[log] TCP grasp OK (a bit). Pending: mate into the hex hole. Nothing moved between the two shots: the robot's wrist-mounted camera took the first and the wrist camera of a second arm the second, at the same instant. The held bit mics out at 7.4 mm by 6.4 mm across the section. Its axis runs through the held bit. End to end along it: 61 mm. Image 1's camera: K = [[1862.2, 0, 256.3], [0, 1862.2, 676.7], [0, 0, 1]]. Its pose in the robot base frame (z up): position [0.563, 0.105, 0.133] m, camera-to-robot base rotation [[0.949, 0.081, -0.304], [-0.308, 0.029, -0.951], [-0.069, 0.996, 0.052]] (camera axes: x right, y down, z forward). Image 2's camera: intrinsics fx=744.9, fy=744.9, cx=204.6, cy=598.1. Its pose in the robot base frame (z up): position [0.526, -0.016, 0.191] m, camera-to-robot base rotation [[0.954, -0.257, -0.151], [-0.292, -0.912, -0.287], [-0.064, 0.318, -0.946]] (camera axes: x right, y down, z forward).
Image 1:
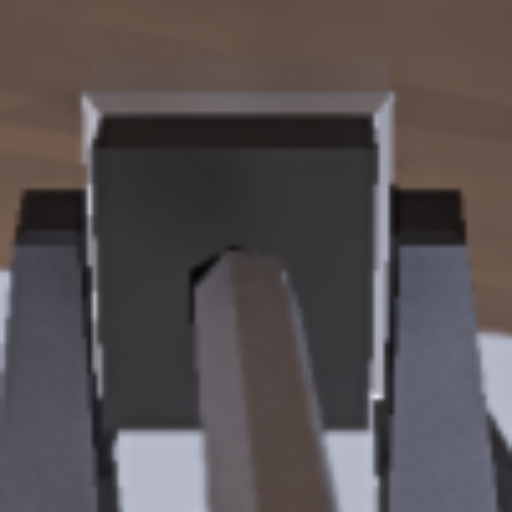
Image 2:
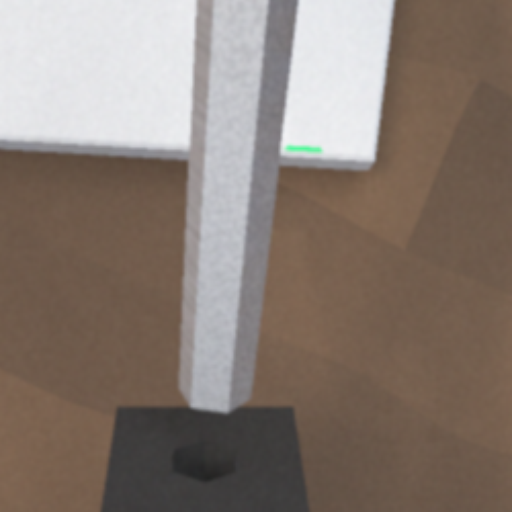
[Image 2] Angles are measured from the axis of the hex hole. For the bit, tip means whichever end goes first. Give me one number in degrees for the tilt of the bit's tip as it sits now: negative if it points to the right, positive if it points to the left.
+4°
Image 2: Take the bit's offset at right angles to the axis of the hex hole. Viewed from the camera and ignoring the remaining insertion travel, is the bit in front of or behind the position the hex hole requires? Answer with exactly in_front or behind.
behind
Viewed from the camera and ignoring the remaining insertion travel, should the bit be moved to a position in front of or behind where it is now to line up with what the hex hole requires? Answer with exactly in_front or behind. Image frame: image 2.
in_front
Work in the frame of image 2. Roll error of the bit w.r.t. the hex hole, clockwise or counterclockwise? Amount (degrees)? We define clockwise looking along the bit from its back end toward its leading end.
20° counterclockwise
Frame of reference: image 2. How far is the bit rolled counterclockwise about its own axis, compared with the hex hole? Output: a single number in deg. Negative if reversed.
20
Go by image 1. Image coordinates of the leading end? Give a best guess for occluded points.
(245, 296)
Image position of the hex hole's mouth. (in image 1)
(235, 296)
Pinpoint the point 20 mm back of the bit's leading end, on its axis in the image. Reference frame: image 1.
(259, 402)
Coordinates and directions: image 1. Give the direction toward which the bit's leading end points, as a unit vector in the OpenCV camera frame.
[-0.05, -0.50, 0.87]
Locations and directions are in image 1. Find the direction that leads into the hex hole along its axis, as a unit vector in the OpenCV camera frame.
[0.02, -0.50, 0.87]
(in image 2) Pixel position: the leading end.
(214, 397)
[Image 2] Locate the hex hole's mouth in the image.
(205, 460)
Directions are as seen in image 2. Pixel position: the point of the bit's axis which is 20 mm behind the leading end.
(232, 180)
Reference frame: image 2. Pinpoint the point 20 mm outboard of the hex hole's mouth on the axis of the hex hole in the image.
(205, 267)
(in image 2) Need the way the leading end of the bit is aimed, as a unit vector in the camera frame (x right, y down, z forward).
[-0.06, 0.70, 0.71]
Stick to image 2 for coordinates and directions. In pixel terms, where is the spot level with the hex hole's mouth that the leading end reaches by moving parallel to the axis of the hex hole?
(213, 449)
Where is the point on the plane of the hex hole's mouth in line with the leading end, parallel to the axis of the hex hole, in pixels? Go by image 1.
(247, 268)
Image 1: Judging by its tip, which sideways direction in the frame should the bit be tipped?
Right
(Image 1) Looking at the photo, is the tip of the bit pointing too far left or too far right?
It's pointing too far left.
